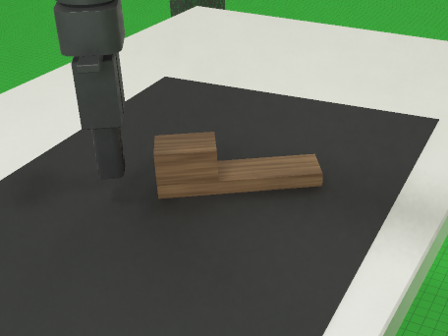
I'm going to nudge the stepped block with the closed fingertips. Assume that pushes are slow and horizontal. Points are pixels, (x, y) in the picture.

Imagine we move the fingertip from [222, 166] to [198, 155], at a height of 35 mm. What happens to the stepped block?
It slides, and turns clockwise by about 15° (seen from above).
